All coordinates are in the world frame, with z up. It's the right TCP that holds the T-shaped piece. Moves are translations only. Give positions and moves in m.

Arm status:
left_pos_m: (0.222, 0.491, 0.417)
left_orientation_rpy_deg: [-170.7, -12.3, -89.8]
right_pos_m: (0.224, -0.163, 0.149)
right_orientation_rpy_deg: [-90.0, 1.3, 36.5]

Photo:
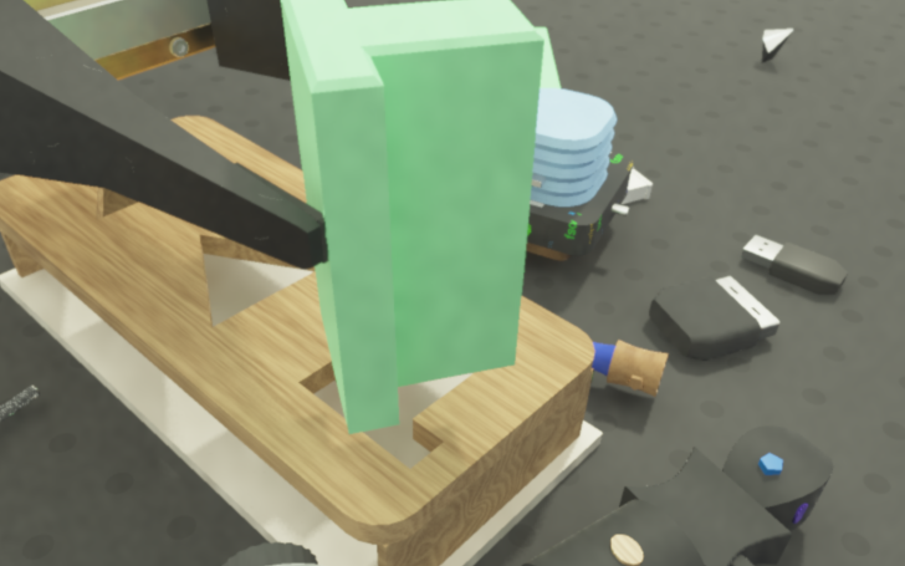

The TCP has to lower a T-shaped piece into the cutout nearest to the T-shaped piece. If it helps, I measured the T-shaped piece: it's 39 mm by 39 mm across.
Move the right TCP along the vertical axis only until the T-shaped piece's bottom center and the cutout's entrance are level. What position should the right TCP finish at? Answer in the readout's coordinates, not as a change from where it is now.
(0.224, -0.163, 0.129)

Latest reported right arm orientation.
[-90.0, 1.3, 36.5]
